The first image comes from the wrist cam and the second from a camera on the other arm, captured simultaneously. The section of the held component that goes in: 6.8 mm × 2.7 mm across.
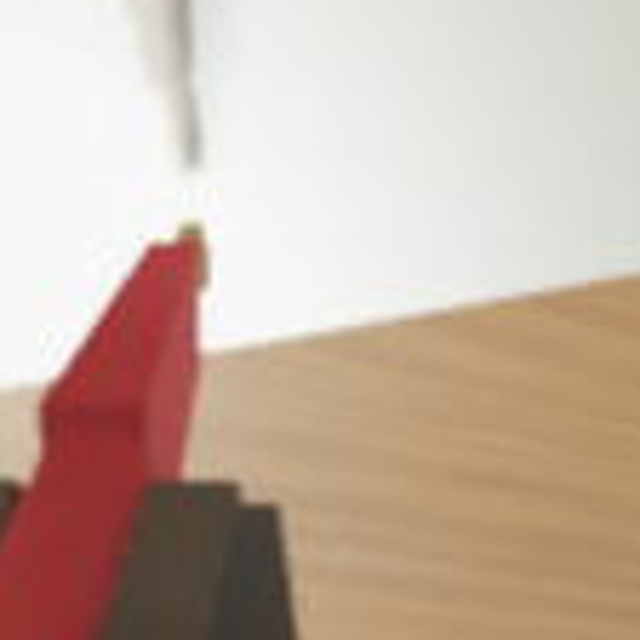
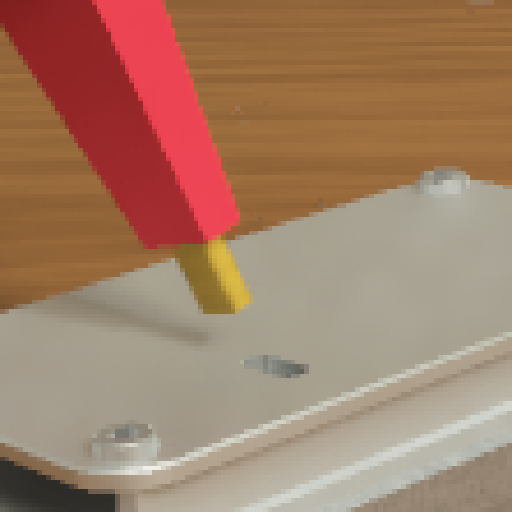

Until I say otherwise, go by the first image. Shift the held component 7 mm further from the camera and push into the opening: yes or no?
No. Swing the held component's rear end 14° to the right and 15° further from the camera, pivoting on its tip. Then make that move, and guide it straight in.
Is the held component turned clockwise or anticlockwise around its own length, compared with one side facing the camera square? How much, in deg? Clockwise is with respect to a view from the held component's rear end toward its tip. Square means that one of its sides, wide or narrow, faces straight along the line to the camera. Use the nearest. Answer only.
Anticlockwise, 19°
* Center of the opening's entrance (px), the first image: (193, 265)
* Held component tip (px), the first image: (192, 250)
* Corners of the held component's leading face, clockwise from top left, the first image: (177, 217), (205, 217), (208, 283), (179, 283)
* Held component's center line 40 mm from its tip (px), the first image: (86, 547)
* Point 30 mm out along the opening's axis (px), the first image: (230, 522)
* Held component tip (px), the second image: (228, 307)
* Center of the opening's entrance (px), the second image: (275, 366)
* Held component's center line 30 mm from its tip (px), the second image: (92, 33)
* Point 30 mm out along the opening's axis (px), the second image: (250, 65)
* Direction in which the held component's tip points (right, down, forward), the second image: [0.42, 0.82, 0.40]
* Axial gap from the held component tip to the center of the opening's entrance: 5 mm
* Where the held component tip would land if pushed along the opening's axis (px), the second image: (232, 353)
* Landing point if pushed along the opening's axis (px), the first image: (187, 215)
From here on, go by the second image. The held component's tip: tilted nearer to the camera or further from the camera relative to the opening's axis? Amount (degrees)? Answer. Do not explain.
Nearer, 1°
